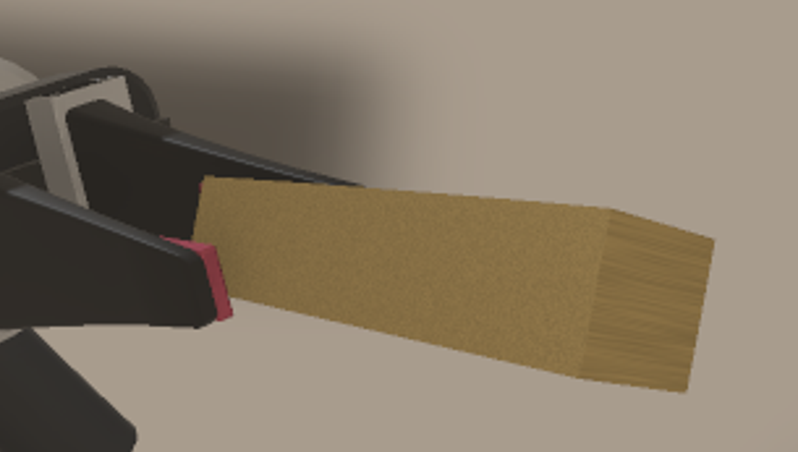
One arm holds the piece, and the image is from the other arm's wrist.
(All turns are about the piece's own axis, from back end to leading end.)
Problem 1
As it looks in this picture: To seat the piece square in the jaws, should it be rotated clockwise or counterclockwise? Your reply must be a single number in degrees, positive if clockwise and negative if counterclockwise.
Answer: -28
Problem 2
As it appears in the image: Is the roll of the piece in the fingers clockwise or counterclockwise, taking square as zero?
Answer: clockwise
